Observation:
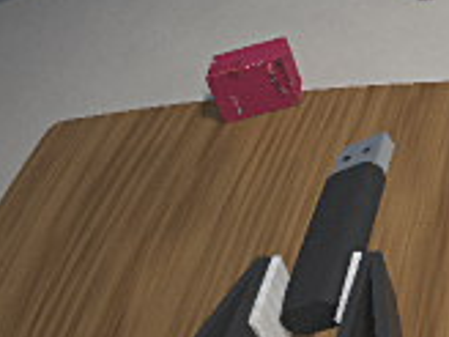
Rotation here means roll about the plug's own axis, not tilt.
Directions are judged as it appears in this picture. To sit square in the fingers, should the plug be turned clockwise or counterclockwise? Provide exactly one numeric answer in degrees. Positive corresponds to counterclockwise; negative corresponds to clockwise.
-19
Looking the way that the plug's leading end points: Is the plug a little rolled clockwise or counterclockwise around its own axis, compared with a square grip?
counterclockwise
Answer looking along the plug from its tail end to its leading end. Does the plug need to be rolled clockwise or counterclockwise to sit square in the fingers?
clockwise
